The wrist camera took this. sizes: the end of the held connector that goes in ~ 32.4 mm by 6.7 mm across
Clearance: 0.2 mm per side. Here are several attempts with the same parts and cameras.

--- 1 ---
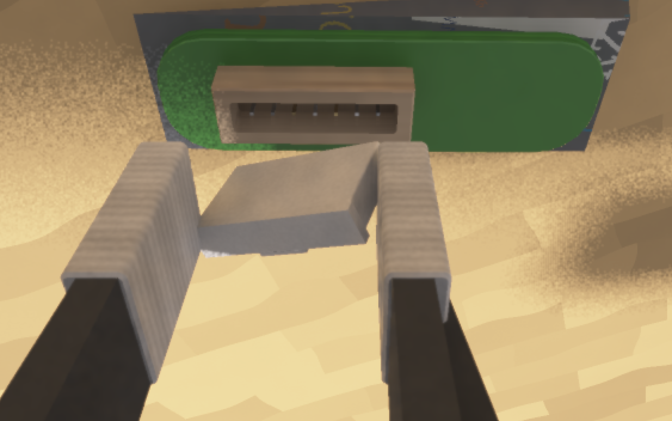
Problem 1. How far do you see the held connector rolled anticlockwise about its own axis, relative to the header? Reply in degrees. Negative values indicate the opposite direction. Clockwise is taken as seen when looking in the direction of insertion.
25.0
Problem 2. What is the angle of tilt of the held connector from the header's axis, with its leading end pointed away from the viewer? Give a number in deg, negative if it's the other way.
-2.4

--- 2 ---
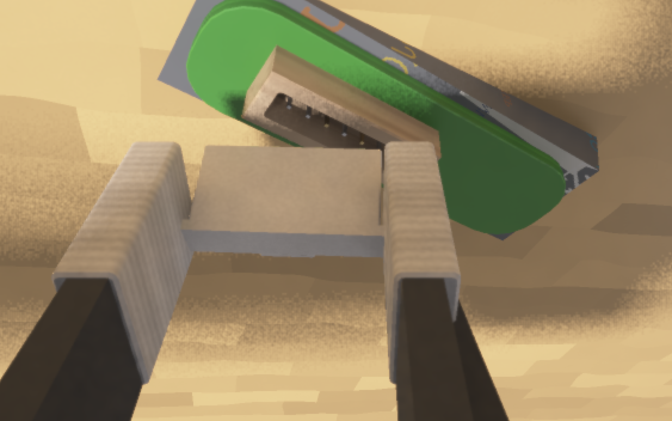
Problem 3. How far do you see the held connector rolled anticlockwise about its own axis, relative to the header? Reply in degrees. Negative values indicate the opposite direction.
33.0
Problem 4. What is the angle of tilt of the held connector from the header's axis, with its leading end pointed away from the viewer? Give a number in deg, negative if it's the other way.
-6.9

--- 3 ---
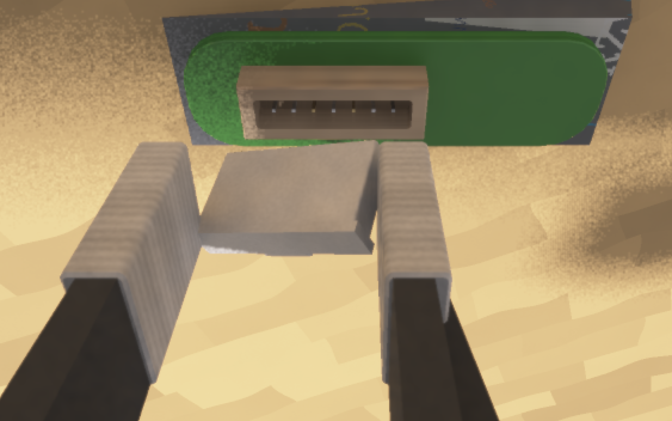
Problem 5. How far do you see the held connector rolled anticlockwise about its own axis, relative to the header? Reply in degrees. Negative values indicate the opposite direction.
22.0
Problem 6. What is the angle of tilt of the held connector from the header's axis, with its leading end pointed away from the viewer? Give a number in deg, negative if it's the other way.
-16.5

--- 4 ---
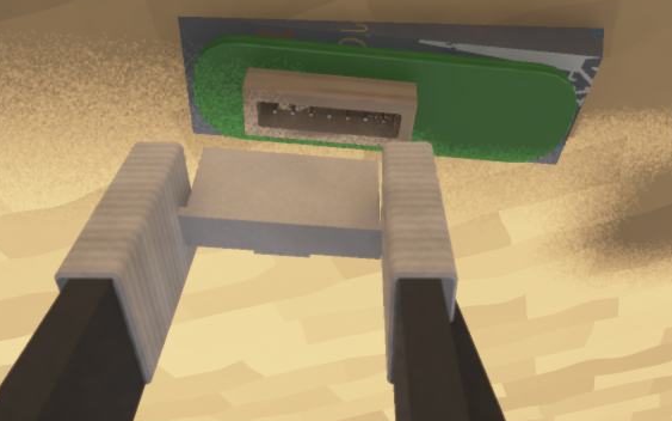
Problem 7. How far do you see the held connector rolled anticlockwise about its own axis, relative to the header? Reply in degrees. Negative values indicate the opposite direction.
-0.7
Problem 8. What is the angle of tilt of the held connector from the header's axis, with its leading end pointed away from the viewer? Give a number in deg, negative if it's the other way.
1.7

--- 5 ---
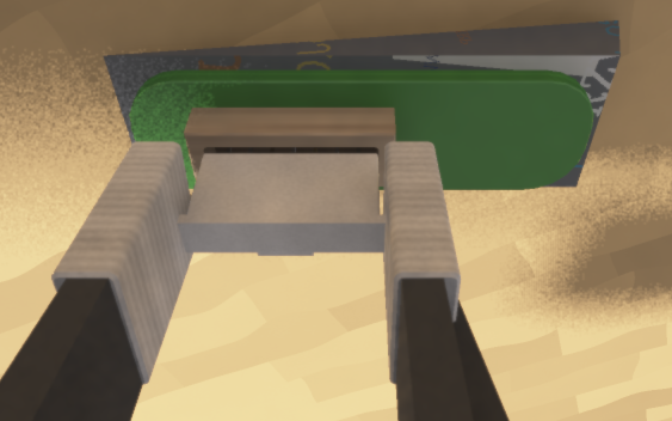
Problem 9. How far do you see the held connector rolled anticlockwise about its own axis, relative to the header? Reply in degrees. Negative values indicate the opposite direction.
0.0
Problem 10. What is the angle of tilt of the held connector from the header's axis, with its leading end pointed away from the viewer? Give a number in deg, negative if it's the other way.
0.0

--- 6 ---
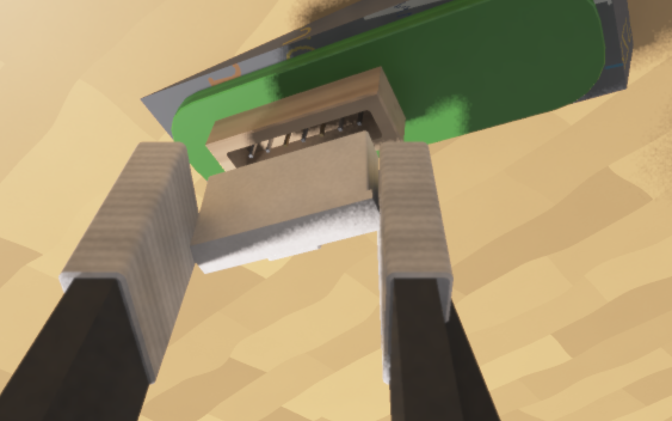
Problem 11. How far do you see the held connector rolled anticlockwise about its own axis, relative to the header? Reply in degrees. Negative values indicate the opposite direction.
-4.2
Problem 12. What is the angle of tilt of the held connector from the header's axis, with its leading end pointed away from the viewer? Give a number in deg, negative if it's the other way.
3.6

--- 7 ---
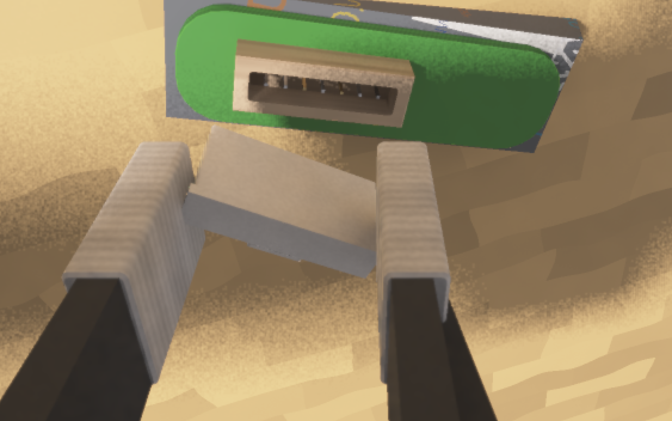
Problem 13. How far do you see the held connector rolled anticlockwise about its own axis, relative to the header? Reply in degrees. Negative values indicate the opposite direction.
-14.7
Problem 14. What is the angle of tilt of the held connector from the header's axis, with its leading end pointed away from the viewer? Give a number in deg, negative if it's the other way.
-3.7

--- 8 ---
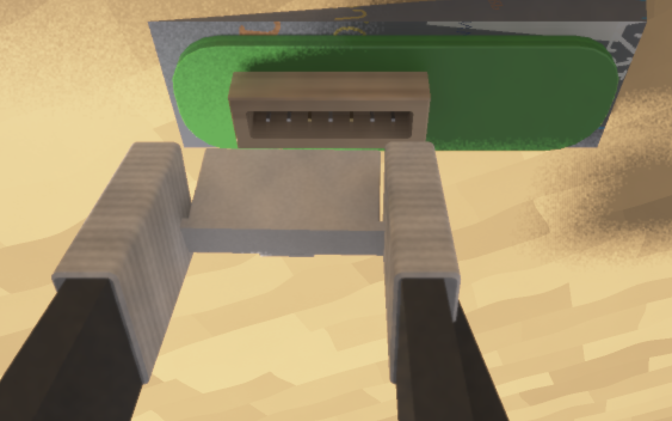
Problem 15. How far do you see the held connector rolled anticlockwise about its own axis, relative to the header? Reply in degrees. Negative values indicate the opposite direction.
0.7
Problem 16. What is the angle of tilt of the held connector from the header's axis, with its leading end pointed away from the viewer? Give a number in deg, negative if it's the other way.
-3.7
